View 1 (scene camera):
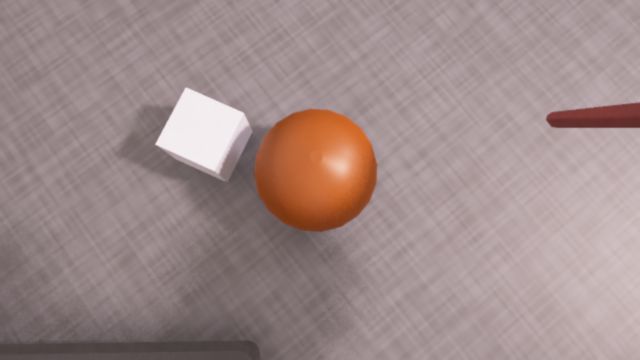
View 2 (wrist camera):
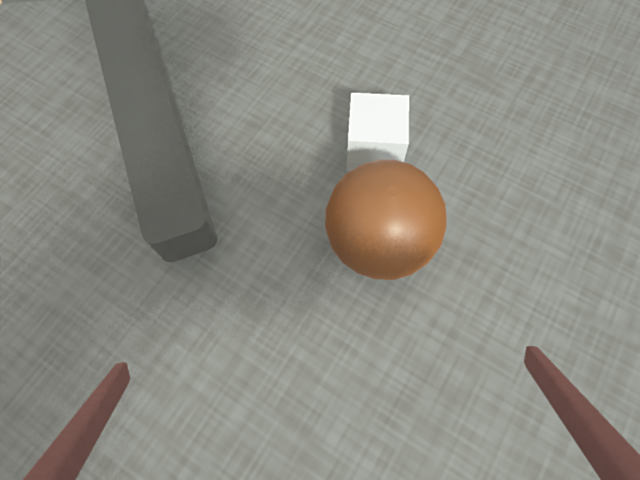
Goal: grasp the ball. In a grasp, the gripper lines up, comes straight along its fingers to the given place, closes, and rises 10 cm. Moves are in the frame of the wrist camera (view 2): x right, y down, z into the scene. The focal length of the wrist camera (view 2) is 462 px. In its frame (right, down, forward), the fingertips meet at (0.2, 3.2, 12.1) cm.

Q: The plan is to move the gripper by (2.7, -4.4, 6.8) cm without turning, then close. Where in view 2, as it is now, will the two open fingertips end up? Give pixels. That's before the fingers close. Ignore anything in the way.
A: (263, 215) and (516, 204)

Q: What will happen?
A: It's held firmly, and lifts cleanly.
